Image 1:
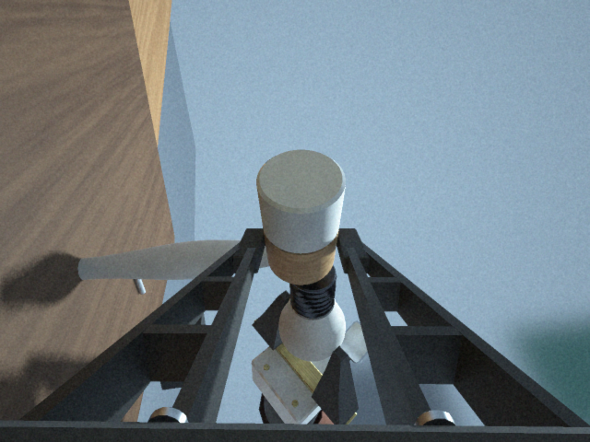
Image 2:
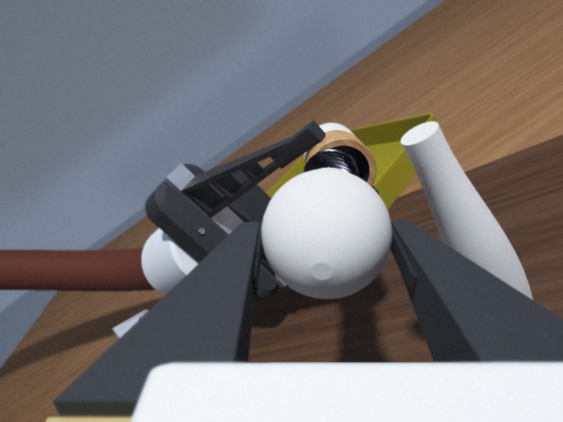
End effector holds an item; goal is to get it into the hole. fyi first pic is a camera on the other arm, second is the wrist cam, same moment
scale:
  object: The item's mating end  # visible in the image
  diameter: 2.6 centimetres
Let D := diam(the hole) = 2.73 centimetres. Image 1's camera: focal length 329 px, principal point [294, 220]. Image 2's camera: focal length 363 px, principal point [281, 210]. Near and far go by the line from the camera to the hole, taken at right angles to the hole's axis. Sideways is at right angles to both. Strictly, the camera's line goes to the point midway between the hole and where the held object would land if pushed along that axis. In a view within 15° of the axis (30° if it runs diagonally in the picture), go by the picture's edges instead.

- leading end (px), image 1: [312, 271]
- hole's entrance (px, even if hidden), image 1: [300, 255]
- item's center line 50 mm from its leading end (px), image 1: [312, 322]
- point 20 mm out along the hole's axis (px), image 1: [300, 274]
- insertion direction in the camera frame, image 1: [-0.01, -0.62, -0.79]
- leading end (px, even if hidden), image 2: [331, 174]
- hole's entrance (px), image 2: [341, 172]
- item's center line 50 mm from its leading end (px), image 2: [325, 228]
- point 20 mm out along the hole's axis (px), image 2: [348, 184]
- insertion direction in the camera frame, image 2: [0.02, -0.36, 0.93]
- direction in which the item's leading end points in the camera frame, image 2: [0.16, -0.46, 0.88]
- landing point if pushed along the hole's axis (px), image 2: [328, 168]
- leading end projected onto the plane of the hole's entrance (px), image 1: [313, 260]
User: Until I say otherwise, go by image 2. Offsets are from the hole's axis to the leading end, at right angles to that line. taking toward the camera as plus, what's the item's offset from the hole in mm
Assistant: +5.2 mm
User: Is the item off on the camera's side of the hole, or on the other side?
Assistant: the camera's side
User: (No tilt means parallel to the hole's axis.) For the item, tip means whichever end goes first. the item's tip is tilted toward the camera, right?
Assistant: yes
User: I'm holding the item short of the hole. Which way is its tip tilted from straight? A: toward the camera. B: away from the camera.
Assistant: A
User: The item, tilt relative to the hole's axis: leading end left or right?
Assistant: right
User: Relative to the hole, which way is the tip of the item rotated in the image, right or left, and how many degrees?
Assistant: Right, 10 degrees
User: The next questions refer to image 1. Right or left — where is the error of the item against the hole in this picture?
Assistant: Right
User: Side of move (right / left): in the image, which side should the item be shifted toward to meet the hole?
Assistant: Left
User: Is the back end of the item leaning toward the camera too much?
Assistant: Yes
